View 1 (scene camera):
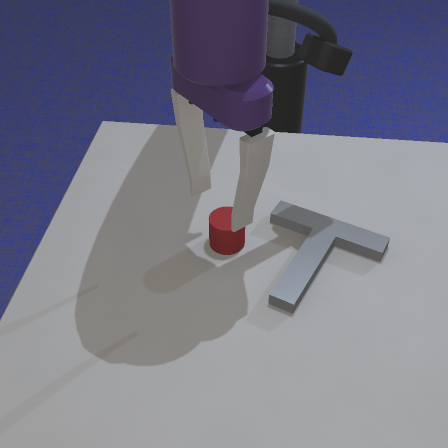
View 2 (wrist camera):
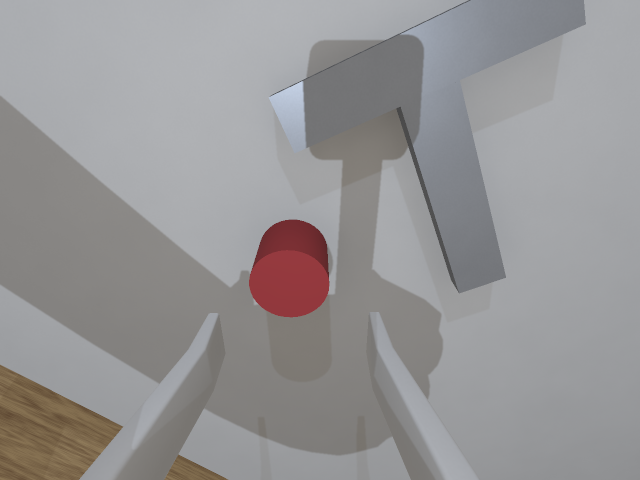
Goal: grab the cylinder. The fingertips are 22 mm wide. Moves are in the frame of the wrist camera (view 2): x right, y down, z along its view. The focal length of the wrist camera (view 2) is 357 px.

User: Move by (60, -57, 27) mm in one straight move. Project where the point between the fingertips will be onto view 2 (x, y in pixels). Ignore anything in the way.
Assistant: (422, 203)

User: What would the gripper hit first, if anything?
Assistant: The cylinder

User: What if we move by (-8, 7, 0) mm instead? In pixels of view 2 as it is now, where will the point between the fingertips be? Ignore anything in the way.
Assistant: (275, 350)

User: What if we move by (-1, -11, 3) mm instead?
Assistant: (294, 306)
